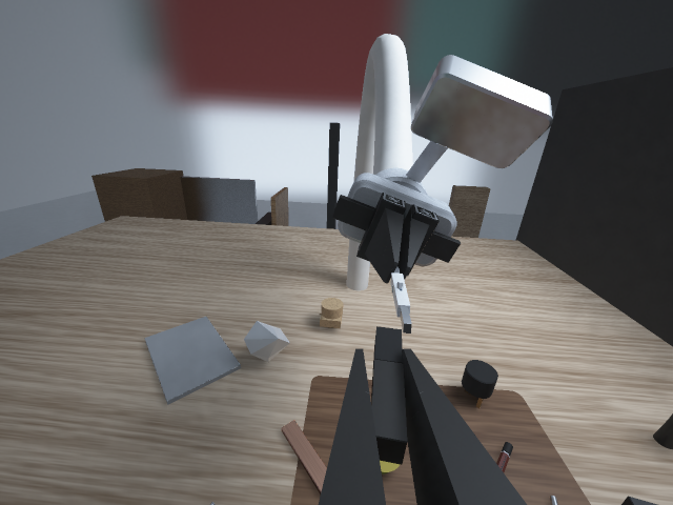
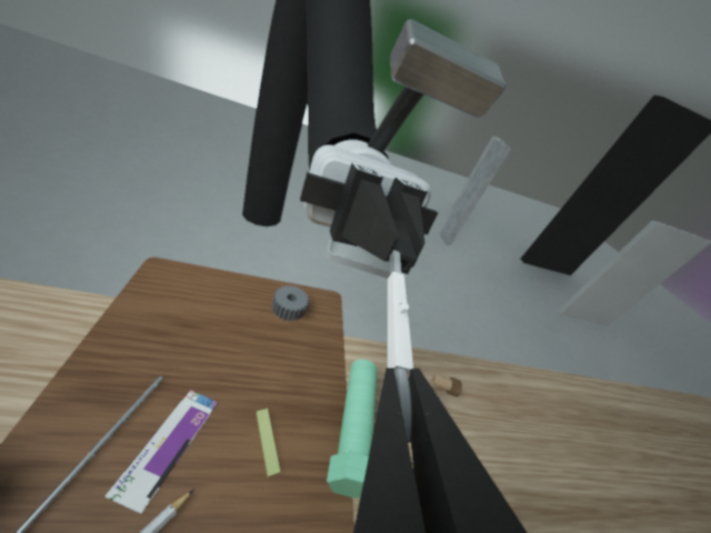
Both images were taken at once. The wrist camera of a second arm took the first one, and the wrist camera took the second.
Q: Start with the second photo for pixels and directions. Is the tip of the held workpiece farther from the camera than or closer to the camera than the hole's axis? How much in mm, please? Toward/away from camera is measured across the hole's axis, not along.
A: 7 mm closer
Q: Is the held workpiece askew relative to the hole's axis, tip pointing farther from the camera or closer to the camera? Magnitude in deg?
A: 12° closer
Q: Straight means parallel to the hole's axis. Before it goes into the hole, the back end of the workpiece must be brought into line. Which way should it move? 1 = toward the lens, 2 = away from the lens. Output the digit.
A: 1
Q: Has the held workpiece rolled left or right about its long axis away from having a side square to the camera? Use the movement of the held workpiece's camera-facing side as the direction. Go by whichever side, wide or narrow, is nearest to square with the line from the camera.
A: Right
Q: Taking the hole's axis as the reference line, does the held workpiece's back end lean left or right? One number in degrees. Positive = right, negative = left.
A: -7
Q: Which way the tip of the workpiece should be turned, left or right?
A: It should be turned to the left.
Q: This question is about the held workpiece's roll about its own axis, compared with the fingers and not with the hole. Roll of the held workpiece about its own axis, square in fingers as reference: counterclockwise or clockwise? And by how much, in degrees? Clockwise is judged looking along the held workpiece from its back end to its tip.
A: 20° clockwise
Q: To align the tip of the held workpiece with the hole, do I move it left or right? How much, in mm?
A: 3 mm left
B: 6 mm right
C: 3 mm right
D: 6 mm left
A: C
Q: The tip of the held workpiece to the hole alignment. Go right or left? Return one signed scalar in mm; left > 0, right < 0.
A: -3
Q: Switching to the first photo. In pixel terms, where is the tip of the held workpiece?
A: (407,328)
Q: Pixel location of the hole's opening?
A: (387,337)
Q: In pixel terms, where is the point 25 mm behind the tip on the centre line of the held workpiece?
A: (401,300)
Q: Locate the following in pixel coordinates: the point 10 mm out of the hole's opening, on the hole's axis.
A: (387,318)
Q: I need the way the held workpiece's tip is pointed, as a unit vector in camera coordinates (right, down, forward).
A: [-0.14, 0.23, -0.96]
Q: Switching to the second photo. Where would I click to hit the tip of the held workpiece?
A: (394,253)
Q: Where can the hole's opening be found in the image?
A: (403,264)
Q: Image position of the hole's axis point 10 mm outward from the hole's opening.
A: (407,277)
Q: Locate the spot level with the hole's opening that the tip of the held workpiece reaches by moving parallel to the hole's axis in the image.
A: (394,252)
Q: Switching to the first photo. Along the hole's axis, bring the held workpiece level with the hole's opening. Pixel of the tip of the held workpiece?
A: (407,330)
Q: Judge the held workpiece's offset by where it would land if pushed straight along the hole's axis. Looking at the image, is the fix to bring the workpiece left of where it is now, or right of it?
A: The fix is to bring it left.
